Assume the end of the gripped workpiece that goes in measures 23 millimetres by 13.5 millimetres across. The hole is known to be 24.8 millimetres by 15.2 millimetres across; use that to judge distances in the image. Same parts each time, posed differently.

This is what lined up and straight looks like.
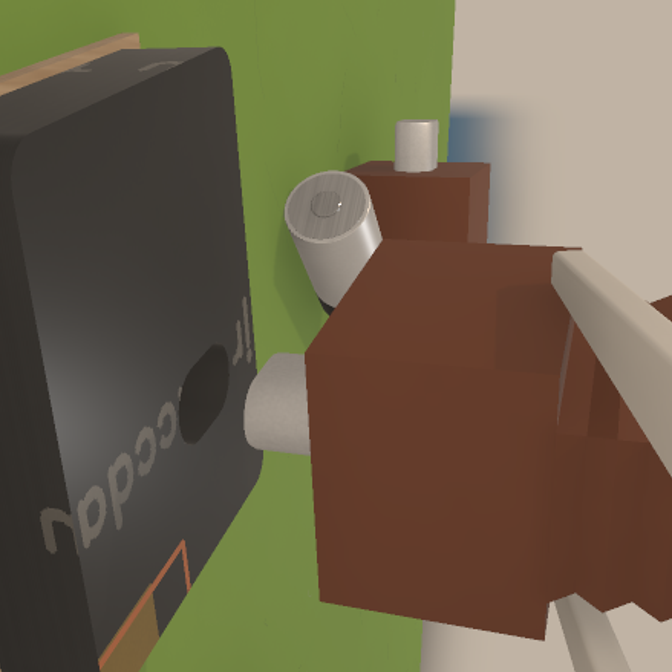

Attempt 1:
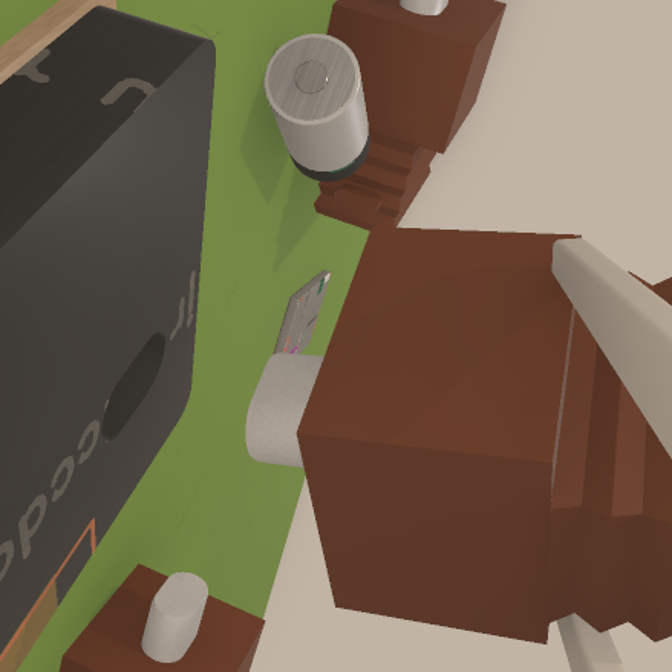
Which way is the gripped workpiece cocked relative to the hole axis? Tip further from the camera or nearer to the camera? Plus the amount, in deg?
9° further
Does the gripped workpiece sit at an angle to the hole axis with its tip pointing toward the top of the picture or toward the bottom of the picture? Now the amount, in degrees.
15° down
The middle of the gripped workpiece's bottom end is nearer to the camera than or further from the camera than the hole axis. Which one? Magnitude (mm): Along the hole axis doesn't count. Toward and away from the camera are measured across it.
5.1 mm further
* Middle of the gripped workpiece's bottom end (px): (265, 405)

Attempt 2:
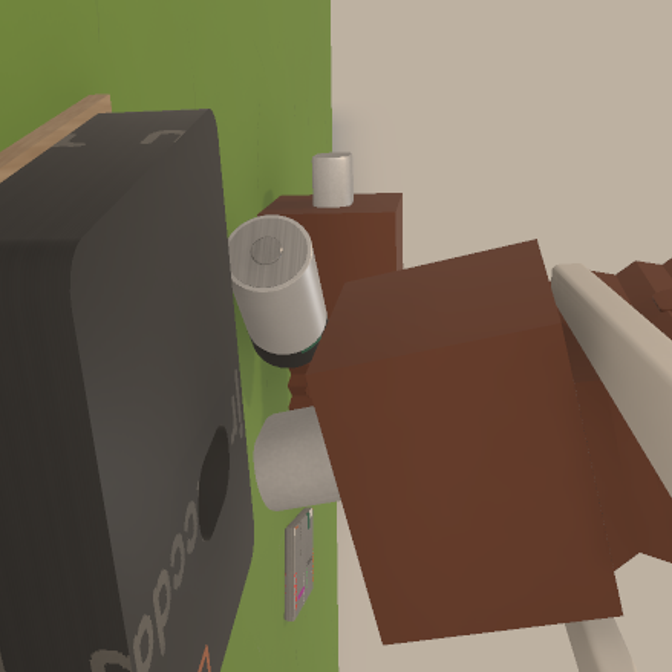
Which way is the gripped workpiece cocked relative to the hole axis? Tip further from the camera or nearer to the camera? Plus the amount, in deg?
7° further
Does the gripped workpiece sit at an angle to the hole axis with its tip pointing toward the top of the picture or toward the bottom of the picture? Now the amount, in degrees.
11° down
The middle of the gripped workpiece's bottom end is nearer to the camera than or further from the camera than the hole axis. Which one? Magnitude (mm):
6.3 mm further
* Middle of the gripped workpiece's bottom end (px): (270, 462)

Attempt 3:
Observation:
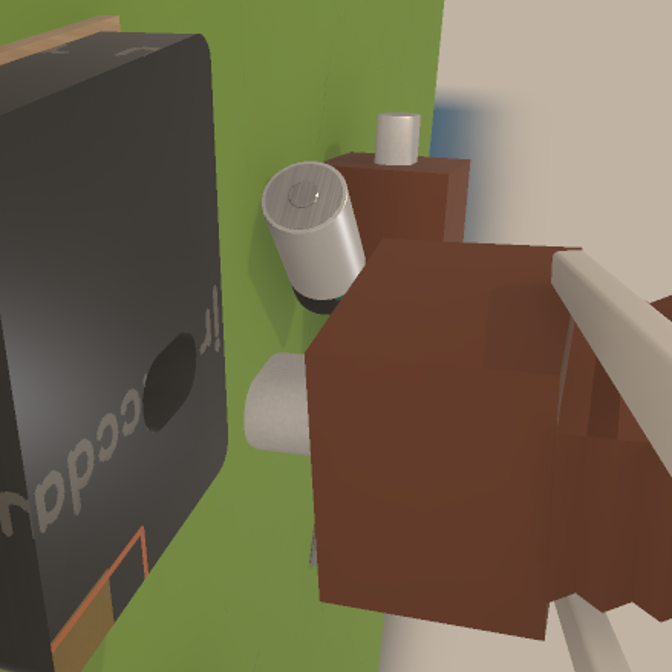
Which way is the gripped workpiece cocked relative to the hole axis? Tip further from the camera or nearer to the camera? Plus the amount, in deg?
2° further
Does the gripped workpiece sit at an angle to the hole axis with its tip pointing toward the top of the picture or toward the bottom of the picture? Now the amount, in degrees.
3° down
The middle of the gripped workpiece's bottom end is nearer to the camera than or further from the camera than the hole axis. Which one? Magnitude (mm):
2.0 mm further
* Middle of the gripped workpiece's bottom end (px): (264, 398)

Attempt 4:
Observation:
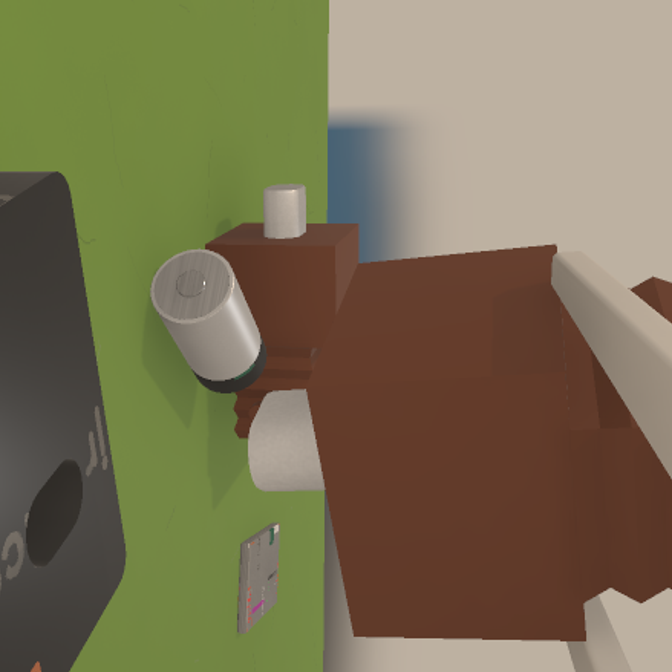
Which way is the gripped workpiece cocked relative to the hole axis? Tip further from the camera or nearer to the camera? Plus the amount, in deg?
4° further
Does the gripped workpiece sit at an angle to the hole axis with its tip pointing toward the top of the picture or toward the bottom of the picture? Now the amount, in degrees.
6° down
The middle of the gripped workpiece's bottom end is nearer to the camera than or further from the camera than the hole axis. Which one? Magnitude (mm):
0.3 mm further
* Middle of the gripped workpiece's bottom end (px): (265, 440)

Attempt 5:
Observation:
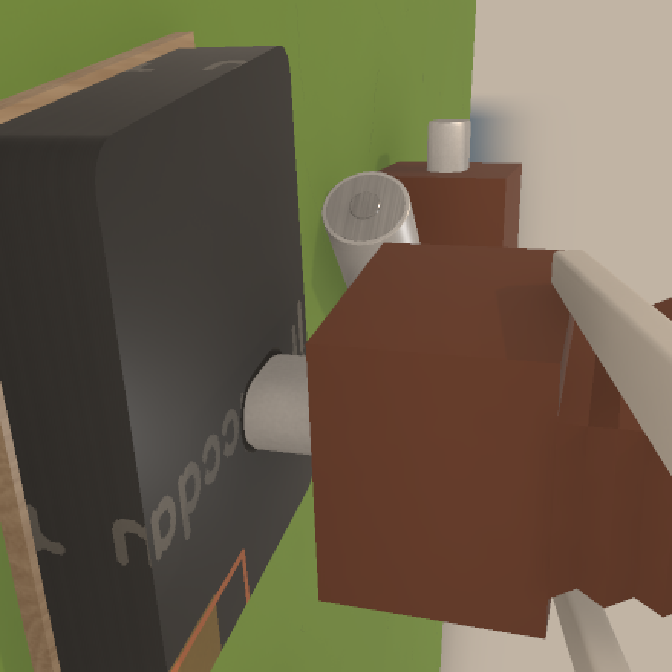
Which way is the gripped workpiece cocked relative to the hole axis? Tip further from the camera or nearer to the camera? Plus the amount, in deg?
0°
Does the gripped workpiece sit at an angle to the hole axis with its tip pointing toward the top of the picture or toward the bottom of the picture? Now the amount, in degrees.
0°
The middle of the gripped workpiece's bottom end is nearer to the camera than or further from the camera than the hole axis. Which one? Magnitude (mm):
0.3 mm nearer
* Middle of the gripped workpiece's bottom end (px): (264, 399)

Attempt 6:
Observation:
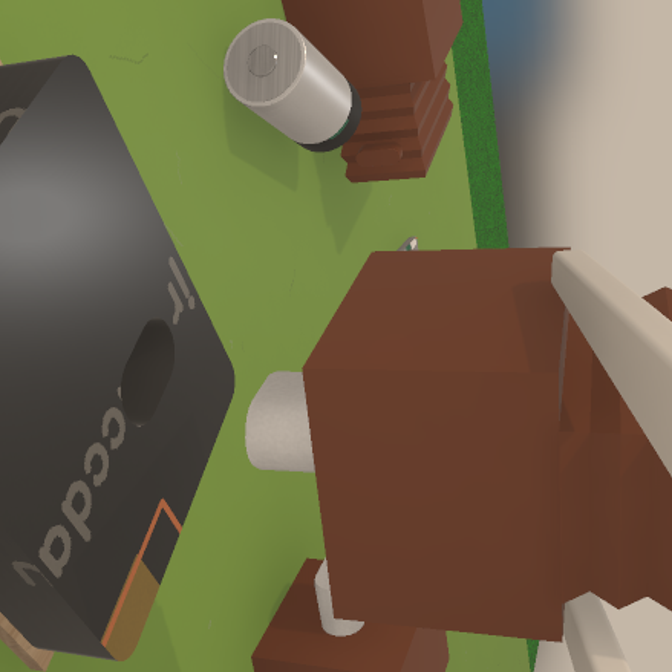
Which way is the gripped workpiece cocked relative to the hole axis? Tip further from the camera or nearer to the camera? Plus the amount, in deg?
5° nearer
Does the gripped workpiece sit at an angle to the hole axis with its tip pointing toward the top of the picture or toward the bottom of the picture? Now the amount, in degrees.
0°
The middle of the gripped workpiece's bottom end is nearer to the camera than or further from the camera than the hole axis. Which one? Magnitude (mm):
8.3 mm nearer
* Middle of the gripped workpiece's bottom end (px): (264, 418)

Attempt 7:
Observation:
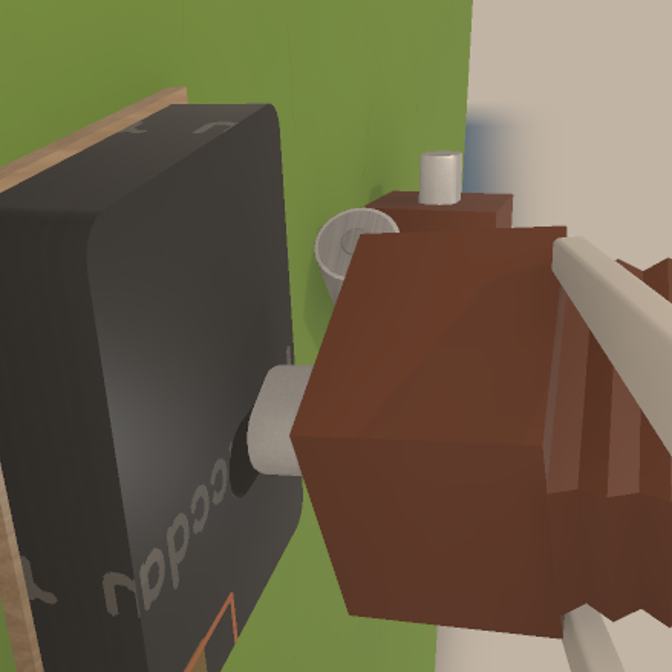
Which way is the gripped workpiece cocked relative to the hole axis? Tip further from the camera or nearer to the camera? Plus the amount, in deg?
3° further
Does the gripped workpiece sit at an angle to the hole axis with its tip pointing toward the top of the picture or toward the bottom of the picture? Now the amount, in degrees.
4° down
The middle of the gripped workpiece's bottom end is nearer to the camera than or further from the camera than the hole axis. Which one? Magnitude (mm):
3.3 mm nearer
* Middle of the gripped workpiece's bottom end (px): (267, 418)
